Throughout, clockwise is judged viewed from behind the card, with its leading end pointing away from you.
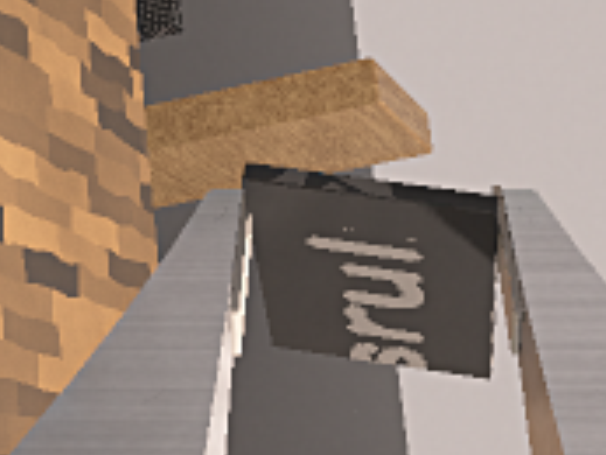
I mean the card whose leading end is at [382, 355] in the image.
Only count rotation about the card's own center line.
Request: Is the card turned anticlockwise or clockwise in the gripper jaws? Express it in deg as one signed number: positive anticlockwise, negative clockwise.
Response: -12
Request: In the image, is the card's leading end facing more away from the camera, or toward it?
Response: away
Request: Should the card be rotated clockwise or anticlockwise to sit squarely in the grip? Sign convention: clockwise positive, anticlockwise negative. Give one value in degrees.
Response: -12
